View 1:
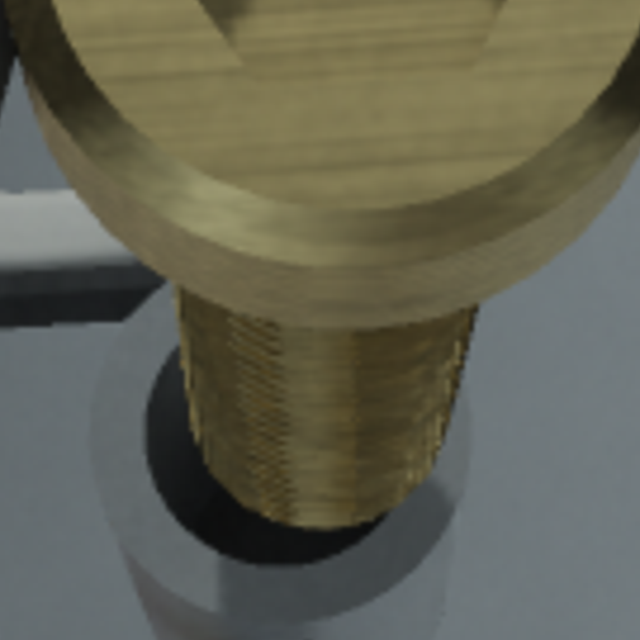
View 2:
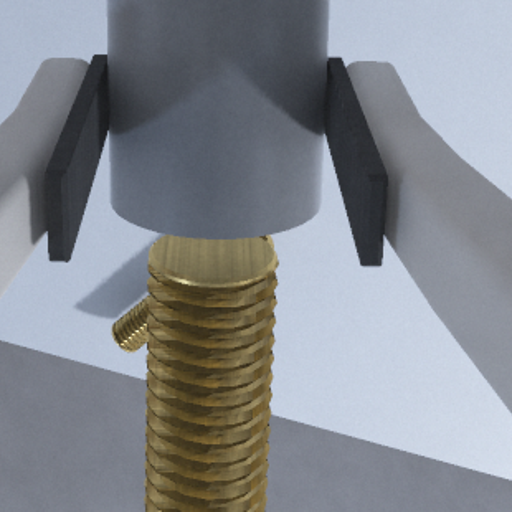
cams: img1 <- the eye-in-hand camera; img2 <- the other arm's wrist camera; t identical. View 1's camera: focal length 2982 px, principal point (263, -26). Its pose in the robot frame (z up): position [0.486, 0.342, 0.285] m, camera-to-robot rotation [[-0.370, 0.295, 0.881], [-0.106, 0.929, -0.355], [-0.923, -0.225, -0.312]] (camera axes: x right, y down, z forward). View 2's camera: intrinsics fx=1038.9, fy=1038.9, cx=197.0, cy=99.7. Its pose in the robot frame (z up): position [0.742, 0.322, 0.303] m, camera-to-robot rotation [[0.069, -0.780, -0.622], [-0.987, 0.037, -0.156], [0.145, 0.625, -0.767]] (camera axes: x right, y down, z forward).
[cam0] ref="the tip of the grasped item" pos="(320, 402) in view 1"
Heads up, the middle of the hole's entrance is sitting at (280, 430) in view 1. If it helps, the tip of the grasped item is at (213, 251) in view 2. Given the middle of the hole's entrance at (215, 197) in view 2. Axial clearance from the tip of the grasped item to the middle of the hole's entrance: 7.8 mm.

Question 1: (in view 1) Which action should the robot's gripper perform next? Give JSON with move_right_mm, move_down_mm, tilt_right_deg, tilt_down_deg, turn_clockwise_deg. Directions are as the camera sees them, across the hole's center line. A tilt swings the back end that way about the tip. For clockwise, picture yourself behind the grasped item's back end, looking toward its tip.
{"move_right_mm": -2.6, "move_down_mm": 0.0, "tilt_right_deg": -1, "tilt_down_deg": -1, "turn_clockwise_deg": 0}
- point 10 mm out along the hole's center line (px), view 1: (276, 394)
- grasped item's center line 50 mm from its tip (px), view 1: (334, 169)
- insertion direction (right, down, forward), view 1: [0.03, 0.36, 0.93]
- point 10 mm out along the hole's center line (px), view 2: (214, 277)
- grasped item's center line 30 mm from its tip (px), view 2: (206, 467)
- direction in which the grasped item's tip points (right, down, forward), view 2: [0.02, -0.96, -0.29]
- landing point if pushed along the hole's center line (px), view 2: (213, 189)
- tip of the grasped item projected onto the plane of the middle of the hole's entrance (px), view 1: (321, 430)
